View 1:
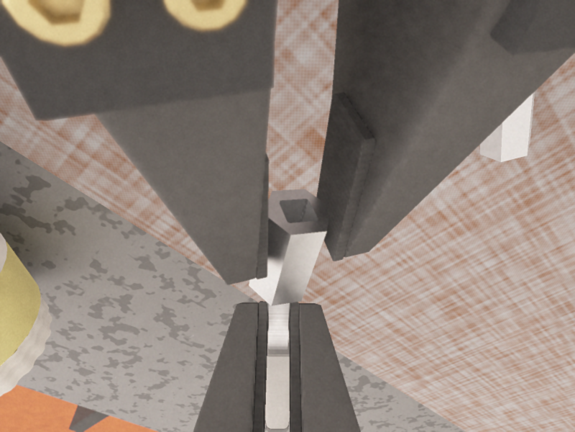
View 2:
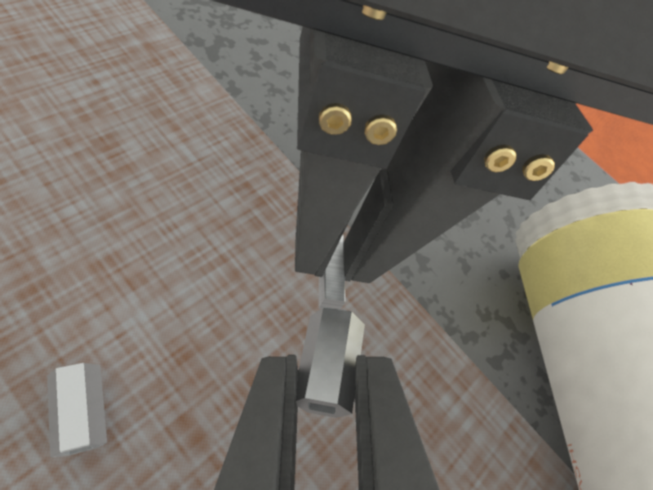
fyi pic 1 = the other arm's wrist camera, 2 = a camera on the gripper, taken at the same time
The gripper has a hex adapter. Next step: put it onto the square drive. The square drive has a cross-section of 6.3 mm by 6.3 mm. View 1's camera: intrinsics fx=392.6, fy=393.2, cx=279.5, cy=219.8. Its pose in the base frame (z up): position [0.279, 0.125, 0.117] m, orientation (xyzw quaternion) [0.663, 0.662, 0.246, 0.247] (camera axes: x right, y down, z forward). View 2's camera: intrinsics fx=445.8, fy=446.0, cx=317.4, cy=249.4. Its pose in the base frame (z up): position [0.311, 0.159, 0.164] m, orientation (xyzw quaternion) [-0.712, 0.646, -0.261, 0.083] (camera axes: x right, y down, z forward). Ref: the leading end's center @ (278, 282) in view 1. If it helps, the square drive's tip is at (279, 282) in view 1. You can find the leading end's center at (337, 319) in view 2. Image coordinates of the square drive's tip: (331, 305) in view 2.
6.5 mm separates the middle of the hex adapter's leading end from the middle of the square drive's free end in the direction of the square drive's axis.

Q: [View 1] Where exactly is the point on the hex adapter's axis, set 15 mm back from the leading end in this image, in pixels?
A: (289, 240)

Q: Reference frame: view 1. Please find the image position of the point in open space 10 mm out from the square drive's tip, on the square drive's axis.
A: (279, 259)

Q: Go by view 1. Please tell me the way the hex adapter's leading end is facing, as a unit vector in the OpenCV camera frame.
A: [-0.17, 0.72, 0.68]

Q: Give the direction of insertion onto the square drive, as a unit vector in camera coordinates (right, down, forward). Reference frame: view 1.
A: [-0.01, 0.68, 0.73]

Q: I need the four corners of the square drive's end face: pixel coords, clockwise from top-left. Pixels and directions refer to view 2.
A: (324, 298), (345, 301), (338, 311), (318, 308)

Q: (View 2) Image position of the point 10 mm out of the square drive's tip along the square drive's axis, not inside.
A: (332, 337)

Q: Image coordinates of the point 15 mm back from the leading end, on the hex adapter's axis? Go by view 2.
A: (327, 372)

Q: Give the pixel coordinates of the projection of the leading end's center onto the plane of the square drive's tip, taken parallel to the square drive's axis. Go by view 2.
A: (337, 298)

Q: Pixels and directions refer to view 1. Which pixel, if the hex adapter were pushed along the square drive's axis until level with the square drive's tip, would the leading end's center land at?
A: (278, 296)

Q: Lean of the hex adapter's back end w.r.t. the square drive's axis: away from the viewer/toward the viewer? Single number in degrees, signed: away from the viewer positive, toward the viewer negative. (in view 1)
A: 4

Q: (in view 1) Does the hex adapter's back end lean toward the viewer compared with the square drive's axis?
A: no

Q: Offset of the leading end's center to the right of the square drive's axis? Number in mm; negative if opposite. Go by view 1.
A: -0.2

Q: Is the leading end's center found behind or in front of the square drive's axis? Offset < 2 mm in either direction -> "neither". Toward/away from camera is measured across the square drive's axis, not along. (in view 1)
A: in front

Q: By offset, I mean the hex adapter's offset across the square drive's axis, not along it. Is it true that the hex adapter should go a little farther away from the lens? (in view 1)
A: Yes

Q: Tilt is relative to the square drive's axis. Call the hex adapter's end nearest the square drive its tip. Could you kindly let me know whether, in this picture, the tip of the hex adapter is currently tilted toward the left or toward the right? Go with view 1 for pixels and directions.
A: The tip is tilted toward the left.

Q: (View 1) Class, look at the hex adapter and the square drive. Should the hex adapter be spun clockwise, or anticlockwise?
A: clockwise

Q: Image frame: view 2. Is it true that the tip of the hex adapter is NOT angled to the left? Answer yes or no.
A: yes

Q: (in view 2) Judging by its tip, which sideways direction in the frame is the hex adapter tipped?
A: Right

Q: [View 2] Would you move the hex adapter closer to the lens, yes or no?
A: No

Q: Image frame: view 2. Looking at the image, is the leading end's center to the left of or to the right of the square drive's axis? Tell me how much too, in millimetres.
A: right, 1.5 mm

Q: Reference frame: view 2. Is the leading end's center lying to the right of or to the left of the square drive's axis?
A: right
